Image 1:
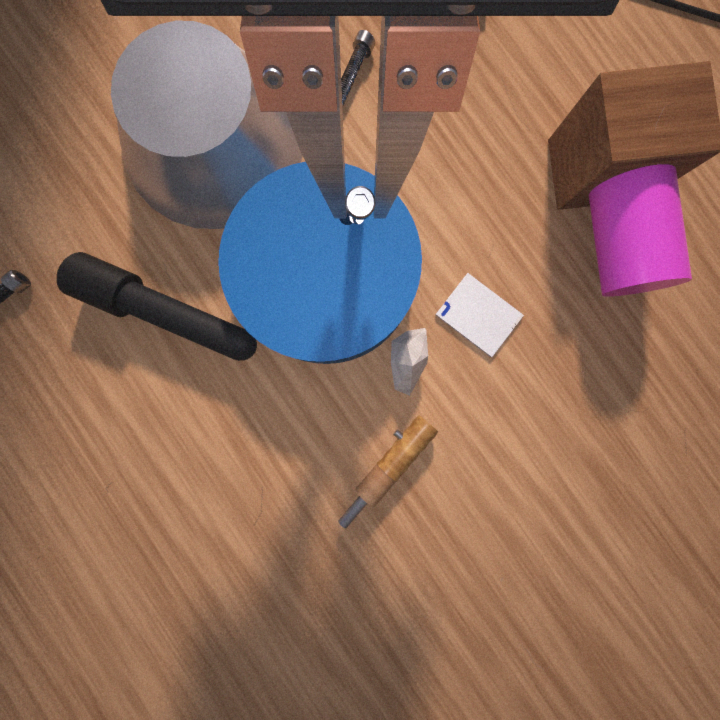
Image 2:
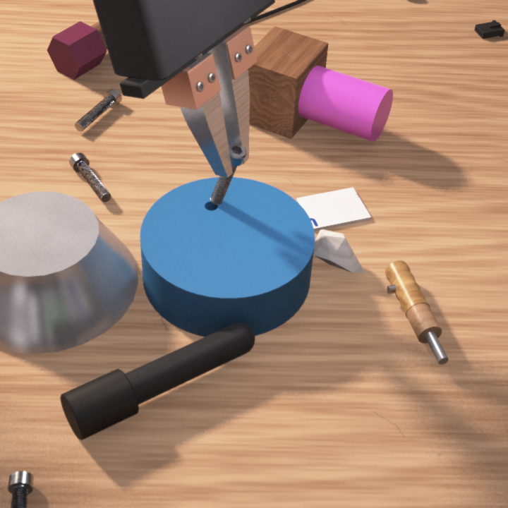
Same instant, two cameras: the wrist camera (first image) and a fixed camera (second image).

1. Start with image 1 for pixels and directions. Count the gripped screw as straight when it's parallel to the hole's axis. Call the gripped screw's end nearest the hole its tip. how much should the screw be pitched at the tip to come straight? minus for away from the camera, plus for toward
+16°
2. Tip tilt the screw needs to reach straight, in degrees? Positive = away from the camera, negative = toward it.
-16°
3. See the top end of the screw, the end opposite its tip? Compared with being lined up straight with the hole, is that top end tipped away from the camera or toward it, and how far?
Toward the camera, 16 degrees.
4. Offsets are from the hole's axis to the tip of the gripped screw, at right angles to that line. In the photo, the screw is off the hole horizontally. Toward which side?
The right side
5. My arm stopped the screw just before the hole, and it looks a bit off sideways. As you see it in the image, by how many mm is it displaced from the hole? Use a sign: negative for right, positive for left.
-3.9 mm
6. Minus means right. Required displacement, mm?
3.9 mm
